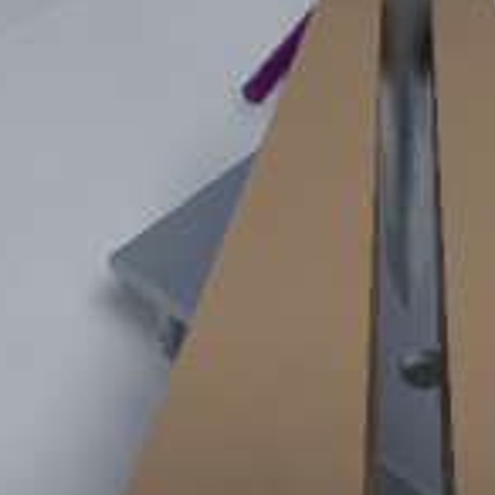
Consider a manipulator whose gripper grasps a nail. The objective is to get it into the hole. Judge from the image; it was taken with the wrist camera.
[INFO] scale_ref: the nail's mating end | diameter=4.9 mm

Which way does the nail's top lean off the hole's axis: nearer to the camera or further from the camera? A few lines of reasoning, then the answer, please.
If it were straight, the nail would be seen about 43° from end-on
It's seen about 47° from end-on
Its top leans 47 - 43 = 4° further from the camera, so its lower end points nearer to the camera
Answer: Further
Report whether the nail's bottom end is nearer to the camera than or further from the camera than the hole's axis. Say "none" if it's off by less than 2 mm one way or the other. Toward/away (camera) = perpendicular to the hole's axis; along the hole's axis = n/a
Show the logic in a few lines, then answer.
Lower end at (408,308), hole at (424,368)
Gap along the axis ≈ 10.5 mm
Pushed straight in, it lands at (408,375)
Its miss has a component of 7.1 px nearer to the camera
Scale that way ≈ 7.41 px/mm
Offset = 7.1 / 7.41 = 1.0 mm
Answer: none
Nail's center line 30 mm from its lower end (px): (406,73)
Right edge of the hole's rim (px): (449,368)
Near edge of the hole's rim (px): (424,389)
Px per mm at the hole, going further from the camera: 7.4
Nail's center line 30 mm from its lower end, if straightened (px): (406,86)
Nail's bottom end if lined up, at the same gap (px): (424,301)
